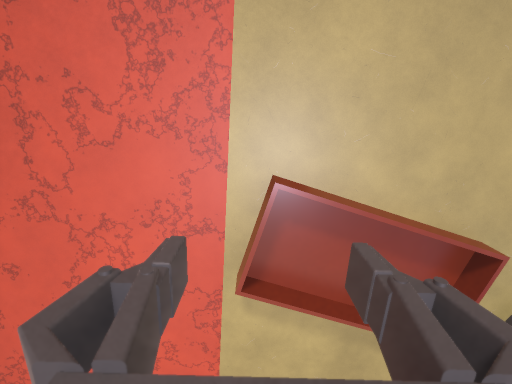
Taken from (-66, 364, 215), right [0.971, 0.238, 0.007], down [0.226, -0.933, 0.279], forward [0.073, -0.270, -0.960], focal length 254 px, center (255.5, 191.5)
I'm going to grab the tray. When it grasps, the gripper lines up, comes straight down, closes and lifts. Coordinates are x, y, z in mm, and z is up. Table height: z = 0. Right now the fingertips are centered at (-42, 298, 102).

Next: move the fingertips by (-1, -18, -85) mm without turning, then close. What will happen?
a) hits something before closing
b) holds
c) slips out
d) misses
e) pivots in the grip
b

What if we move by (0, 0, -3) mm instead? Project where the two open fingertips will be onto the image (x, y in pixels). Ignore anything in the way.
(188, 257) and (345, 262)

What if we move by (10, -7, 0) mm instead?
(205, 275) and (362, 281)
